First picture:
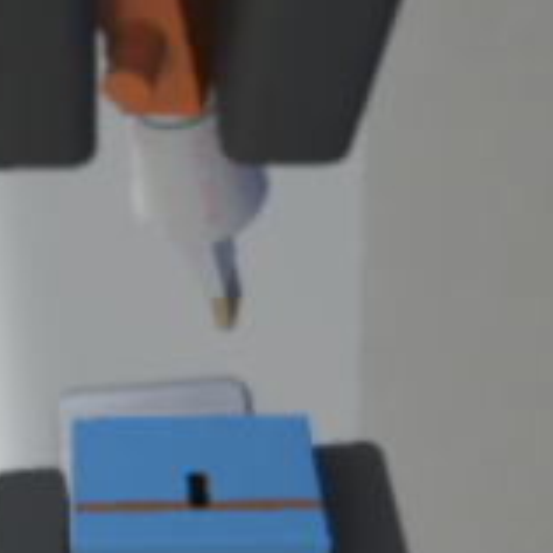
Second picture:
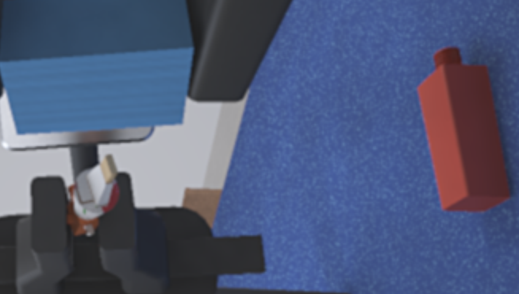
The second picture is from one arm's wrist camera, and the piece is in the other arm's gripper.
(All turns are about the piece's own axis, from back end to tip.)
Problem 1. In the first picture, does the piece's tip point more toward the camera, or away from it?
away
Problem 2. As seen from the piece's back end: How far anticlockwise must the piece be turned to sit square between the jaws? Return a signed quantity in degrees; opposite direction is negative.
15
